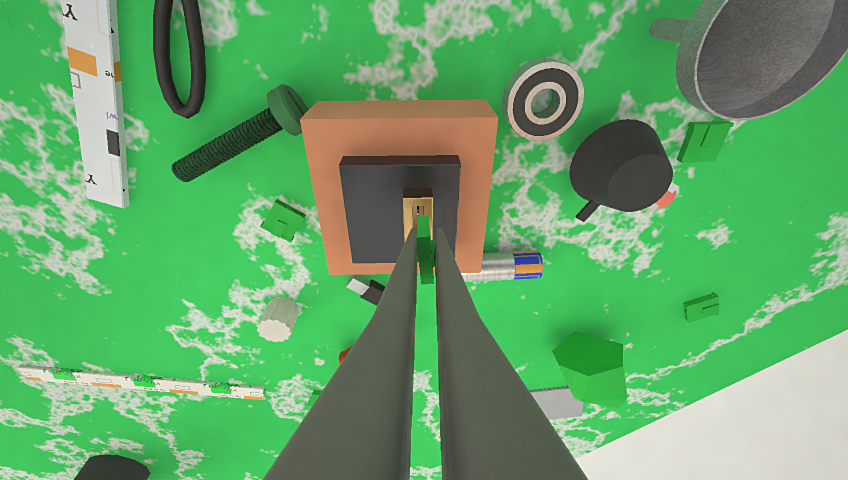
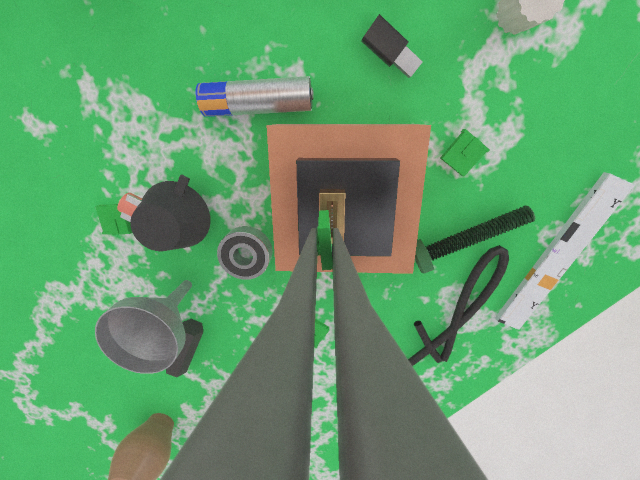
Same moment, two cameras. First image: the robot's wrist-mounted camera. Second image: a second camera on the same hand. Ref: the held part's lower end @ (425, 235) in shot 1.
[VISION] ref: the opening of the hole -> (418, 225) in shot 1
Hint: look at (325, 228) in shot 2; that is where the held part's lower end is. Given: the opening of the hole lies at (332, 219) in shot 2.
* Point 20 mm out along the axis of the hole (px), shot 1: (418, 251)
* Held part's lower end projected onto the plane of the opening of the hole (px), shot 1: (424, 223)
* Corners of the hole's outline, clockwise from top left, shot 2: (327, 200), (337, 200), (336, 237), (326, 237)

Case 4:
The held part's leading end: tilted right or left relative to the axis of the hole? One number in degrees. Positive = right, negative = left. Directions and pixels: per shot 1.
2

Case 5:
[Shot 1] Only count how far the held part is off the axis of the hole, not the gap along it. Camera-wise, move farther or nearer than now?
Farther
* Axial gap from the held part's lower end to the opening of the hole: 10.2 mm
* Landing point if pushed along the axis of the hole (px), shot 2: (326, 221)

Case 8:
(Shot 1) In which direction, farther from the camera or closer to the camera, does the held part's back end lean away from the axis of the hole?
Closer

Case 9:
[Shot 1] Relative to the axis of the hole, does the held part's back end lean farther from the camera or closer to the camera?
Closer
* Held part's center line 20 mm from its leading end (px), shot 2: (325, 248)
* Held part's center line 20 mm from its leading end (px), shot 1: (425, 259)

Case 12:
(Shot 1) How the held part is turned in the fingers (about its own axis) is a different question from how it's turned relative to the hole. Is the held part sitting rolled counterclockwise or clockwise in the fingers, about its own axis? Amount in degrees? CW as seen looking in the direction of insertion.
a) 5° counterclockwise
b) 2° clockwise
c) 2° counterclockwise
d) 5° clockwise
a
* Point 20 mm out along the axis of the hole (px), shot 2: (331, 233)
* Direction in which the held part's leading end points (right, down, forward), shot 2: [0.02, -0.47, 0.88]

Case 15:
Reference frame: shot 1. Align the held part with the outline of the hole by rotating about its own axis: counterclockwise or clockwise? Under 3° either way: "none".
Clockwise

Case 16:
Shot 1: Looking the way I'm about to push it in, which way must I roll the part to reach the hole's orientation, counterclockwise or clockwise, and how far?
Clockwise, 5°.

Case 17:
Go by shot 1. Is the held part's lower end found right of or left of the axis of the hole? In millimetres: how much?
Right, 3.0 mm

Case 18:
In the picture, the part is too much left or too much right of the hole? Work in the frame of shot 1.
Too much right
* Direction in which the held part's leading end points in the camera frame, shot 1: [0.02, -0.47, 0.88]
